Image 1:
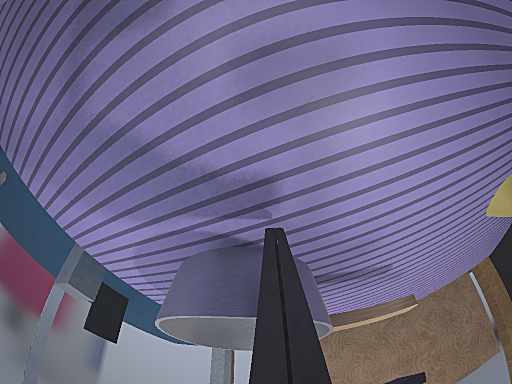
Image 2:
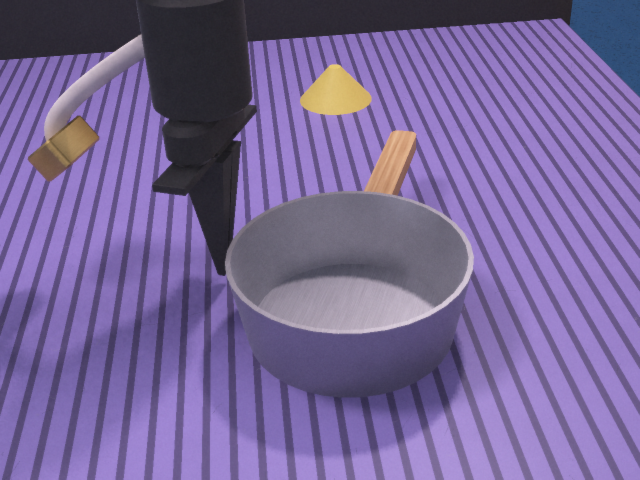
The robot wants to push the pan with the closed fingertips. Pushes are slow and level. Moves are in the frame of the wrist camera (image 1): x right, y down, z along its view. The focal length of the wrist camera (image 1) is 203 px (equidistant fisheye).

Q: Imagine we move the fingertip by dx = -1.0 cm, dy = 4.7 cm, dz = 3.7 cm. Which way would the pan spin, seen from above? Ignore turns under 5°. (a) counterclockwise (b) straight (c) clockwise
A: b

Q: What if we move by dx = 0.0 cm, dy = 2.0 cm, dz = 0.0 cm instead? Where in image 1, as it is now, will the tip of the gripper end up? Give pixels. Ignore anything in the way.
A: (273, 258)
